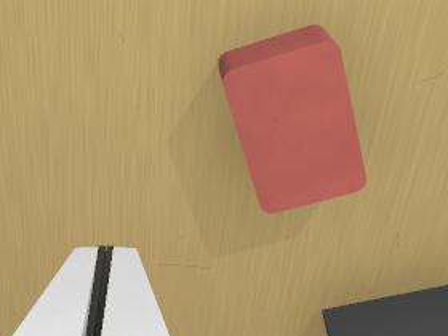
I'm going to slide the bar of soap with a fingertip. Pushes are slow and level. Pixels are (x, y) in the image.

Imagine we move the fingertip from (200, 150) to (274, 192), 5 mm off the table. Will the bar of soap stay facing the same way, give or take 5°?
No
